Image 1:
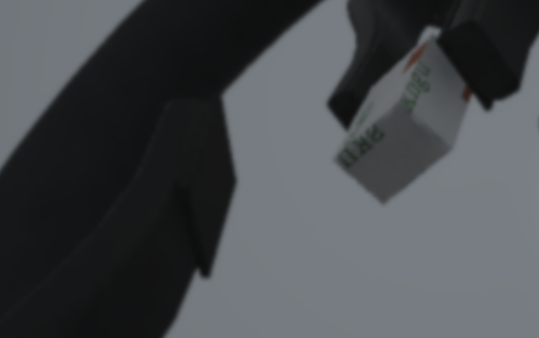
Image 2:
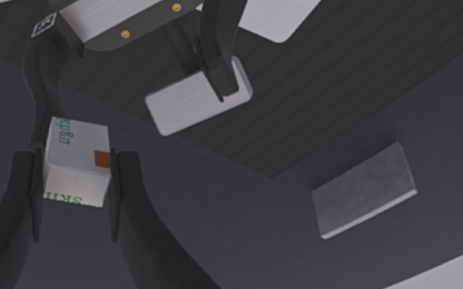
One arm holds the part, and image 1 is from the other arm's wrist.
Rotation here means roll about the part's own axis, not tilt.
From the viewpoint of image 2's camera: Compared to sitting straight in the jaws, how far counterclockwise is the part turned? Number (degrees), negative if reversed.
-12
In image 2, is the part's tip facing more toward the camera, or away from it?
Away
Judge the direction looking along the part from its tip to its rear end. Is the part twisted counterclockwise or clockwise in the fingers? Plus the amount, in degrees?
Counterclockwise, 12°
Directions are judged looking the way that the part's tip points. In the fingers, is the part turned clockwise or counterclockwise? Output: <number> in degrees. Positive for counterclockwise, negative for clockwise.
-12
